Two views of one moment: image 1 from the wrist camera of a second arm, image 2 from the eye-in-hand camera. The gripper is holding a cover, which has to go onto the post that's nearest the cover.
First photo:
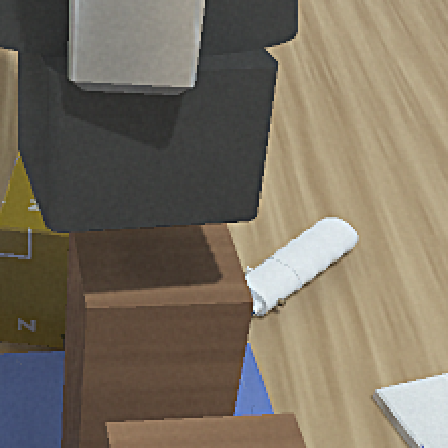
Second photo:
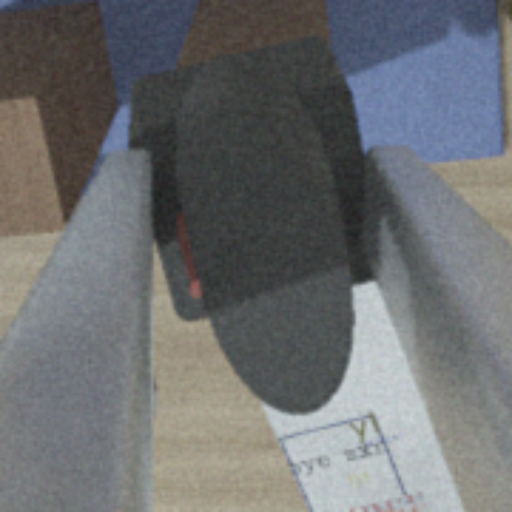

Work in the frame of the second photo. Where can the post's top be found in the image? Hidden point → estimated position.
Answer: (257, 143)

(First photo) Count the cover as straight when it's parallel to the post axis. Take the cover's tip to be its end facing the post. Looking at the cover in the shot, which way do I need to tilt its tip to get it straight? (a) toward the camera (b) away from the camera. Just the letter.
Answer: b

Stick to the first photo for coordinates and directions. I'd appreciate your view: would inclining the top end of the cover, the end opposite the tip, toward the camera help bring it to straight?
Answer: Yes

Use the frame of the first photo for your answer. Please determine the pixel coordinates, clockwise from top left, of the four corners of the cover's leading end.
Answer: (15, 143), (201, 135), (261, 222), (47, 235)

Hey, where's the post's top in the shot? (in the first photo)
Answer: (158, 254)

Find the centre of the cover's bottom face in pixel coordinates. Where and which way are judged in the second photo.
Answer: (247, 147)

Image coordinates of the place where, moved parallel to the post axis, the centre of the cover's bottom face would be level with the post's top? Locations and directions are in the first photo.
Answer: (125, 256)

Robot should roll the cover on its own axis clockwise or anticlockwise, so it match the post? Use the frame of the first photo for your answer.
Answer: clockwise

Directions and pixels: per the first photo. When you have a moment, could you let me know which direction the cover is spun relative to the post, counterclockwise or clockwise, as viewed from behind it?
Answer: Counterclockwise

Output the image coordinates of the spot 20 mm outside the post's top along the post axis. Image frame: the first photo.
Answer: (169, 144)

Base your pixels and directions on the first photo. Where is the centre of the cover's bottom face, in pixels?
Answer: (131, 180)

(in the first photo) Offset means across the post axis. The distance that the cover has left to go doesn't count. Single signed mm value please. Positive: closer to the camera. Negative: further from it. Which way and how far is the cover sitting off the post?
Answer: 1.3

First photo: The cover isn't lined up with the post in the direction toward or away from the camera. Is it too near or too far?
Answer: Too near

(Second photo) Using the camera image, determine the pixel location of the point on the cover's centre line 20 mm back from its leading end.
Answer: (258, 200)

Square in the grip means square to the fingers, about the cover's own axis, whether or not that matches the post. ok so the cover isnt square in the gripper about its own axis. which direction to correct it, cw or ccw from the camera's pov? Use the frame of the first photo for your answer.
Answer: cw

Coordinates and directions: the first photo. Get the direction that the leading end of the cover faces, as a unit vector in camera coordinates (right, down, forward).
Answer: [-0.05, 0.84, 0.54]

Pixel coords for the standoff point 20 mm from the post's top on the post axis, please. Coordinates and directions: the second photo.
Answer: (252, 193)

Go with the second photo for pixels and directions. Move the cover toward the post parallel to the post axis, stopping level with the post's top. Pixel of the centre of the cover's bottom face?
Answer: (252, 114)

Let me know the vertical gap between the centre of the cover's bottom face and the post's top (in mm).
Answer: 14.1

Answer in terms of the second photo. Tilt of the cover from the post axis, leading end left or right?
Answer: Left

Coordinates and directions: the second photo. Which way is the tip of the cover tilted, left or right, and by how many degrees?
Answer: Left, 7.2 degrees

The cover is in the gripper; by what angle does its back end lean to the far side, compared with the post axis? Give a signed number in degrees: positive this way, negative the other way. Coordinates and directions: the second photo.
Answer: -1.3

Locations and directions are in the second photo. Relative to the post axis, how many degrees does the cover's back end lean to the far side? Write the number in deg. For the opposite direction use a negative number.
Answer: -1.3

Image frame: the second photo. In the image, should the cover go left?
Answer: No

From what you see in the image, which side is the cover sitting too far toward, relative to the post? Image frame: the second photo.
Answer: The left
